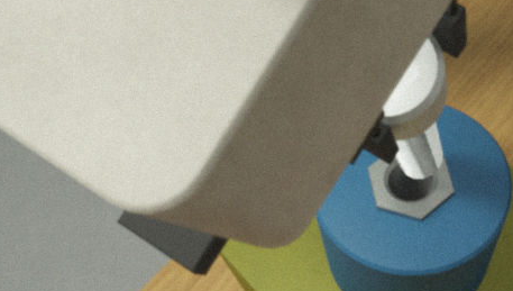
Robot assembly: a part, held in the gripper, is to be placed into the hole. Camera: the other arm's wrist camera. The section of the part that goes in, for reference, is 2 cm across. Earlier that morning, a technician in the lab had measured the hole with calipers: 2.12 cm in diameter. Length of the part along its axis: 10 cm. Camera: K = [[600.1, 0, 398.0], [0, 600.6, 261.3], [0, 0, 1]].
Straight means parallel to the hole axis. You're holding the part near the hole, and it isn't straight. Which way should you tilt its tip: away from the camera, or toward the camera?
toward

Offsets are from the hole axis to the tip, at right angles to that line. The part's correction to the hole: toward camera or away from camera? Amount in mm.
Toward camera, 4 mm.

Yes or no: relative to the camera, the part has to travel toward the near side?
Yes
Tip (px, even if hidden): [420, 157]
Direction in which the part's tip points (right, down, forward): [0.13, 0.08, 0.99]
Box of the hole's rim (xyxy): [387, 159, 433, 199]

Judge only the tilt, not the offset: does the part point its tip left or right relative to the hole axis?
Right
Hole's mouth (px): [410, 178]
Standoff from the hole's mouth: 12 mm
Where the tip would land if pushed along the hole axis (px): [419, 172]
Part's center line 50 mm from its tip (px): [408, 123]

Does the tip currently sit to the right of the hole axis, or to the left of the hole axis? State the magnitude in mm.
Right, 4 mm

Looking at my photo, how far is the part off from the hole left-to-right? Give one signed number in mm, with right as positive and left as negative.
+4 mm
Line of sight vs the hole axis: 31°
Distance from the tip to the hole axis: 5 mm
